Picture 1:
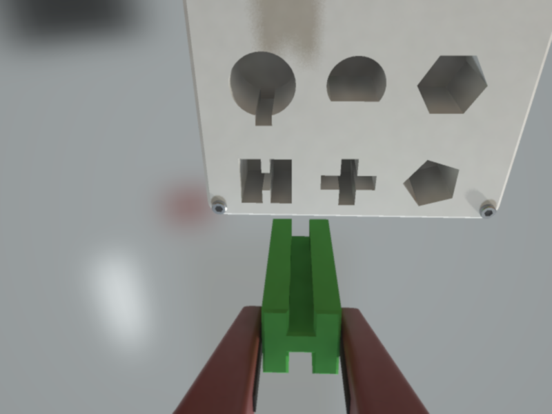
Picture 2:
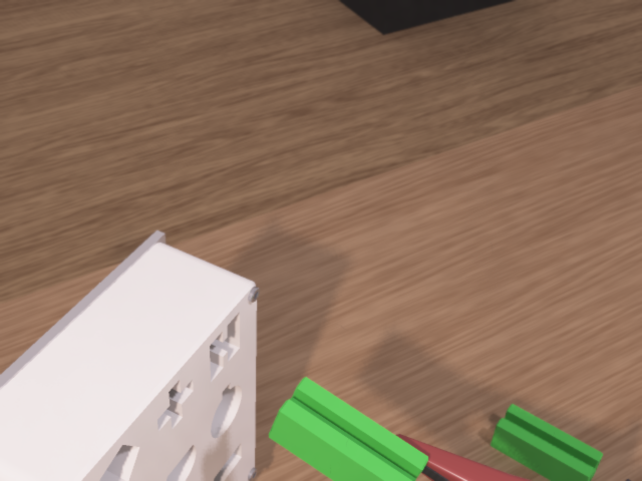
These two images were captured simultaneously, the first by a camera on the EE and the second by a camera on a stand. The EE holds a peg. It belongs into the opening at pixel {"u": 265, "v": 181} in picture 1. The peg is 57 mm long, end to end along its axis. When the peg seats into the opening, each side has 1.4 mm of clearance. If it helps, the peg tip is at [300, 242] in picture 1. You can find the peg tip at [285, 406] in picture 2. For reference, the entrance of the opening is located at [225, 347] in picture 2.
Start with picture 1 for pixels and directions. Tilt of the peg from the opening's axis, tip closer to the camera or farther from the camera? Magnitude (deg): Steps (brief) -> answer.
If it were straight, the peg would be seen about 40° from end-on
It's seen about 27° from end-on
Its tail end leans 40 - 27 = 13° closer to the camera, so its tip points farther from the camera
Answer: 13° farther
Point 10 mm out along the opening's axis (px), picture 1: [264, 194]
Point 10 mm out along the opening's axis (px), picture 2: [245, 356]
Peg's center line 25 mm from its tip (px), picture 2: [339, 441]
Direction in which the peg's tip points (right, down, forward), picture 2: [-0.84, -0.52, 0.17]
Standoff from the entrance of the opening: 38.2 mm
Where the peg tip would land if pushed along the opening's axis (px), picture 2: [204, 367]
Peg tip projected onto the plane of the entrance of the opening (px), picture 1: [301, 186]
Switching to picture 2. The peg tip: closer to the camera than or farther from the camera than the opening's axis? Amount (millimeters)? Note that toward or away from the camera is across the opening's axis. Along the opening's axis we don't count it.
10.6 mm closer
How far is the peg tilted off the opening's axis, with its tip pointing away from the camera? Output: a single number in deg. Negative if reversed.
-11
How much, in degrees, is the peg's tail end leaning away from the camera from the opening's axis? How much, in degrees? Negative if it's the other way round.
11
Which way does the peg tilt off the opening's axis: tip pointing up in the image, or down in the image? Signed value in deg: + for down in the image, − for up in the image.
-8
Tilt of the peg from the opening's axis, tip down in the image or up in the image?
Up
